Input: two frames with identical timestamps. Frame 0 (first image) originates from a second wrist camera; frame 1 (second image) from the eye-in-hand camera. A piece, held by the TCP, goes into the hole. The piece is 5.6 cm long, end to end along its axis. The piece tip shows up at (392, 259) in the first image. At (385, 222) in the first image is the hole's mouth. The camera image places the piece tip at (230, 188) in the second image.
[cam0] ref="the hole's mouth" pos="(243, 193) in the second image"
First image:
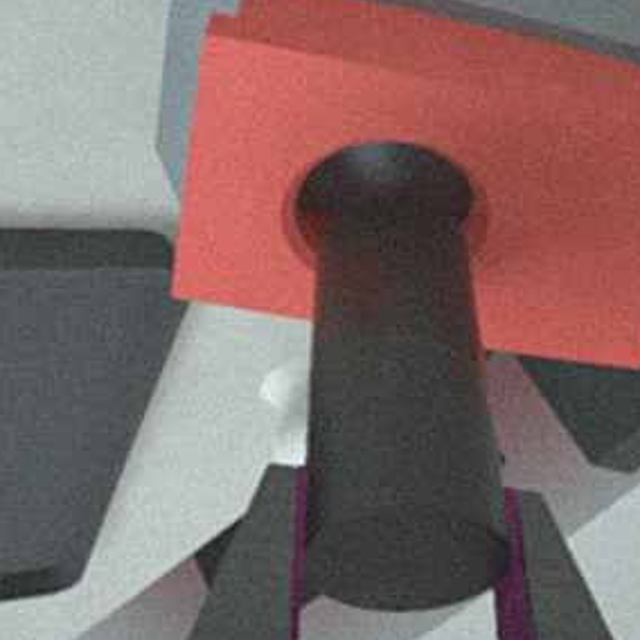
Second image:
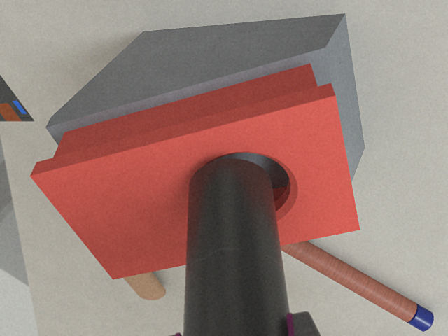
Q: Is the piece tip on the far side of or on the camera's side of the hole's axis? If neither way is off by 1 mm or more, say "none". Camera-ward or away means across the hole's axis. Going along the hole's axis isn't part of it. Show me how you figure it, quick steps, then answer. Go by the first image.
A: The first image: tip at (392, 259), hole at (385, 222)
The second image: tip at (230, 188), hole at (243, 193)
Let g be the gap along the axis, d the offset away from the first image's camera, and s the offset to the right in the first image
s ≈ 1.1 mm
In the first image it looks 6.2 mm out along the axis: 0.67 g + 0.74 d = 6.2
In the second image it looks -1.9 mm out along the axis: 0.69 g - 0.63 d + 0.35 s = -1.9
Solving: g = 2.4 mm, d = 6.2 mm
Answer: far side

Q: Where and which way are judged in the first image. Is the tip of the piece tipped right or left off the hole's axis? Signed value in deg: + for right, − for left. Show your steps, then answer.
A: Tip at (392, 259)
50 mm back along its center line: (404, 521)
If it were straight, that would be at (396, 538)
The difference has a component of 8.2 px right
At about 8.08 px/mm, that's 8.2 / 8.08 = 1.0 mm
Its rear end leans asin(1.0 / 50) = 1° that way, so its tip points left
Answer: -1

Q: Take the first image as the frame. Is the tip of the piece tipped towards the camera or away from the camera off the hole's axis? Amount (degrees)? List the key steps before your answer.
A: If it were straight, the piece would be seen about 45° from end-on
It's seen about 40° from end-on
Its rear end leans 45 - 40 = 5° towards the camera, so its tip points away from the camera
Answer: 5 degrees away
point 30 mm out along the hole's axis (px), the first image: (386, 370)
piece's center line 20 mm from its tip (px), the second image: (233, 243)
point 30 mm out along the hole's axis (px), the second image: (247, 273)
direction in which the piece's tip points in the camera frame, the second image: [-0.03, -0.71, 0.71]
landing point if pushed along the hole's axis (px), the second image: (230, 182)
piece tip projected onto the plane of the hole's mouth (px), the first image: (392, 249)
